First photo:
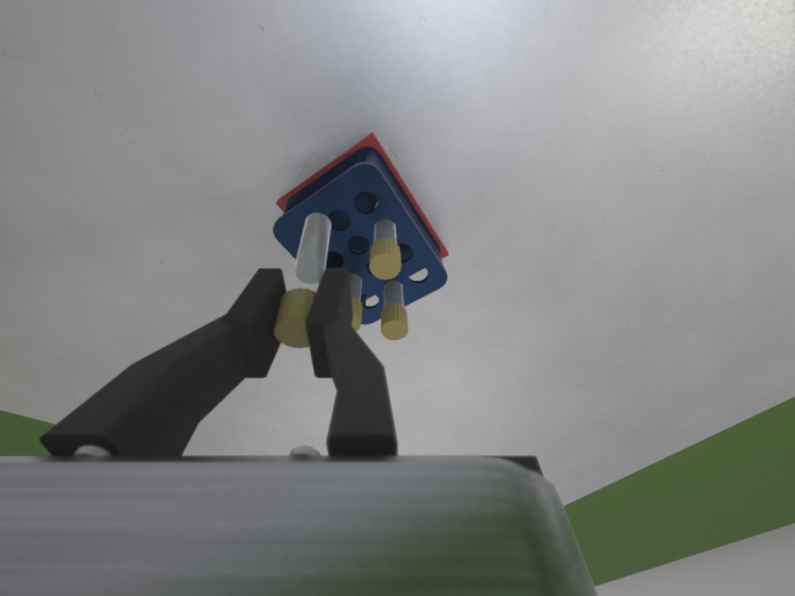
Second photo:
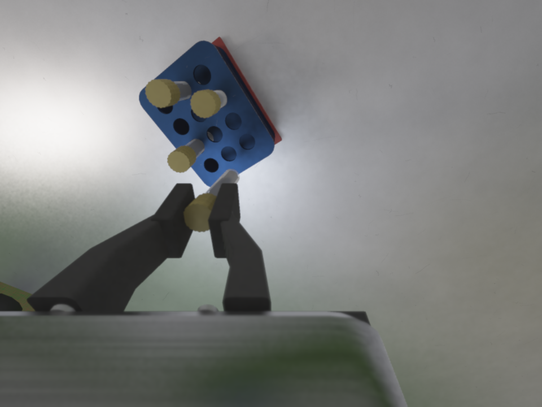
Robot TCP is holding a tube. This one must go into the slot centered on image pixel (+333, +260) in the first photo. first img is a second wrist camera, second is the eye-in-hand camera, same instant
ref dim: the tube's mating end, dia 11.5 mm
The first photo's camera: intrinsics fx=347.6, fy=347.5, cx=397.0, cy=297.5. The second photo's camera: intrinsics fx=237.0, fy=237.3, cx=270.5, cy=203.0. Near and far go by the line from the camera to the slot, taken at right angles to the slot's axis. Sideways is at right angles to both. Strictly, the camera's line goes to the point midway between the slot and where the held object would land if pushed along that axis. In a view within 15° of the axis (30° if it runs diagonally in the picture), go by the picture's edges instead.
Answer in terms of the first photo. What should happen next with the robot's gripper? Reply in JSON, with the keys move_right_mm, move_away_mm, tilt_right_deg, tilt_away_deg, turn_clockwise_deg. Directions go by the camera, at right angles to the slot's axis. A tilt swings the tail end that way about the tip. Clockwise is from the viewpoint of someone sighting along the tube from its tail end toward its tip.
{"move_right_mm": 12.0, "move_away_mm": 31.5, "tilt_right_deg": -4, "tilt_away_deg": -4, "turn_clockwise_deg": 0}
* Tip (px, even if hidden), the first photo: (318, 222)
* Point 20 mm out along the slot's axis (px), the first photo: (329, 280)
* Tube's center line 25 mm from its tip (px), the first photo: (312, 254)
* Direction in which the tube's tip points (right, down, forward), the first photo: [-0.07, -0.67, 0.73]
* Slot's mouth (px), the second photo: (233, 121)
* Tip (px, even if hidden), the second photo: (232, 176)
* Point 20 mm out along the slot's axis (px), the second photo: (228, 126)
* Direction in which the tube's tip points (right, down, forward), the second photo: [0.07, -0.38, 0.92]
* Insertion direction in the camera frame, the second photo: [0.03, -0.47, 0.88]
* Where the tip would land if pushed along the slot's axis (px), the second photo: (237, 165)
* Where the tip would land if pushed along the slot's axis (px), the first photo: (325, 203)
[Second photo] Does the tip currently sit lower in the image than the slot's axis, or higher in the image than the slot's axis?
Lower
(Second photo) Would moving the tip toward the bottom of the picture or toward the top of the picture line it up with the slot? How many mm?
Up, 33.7 mm
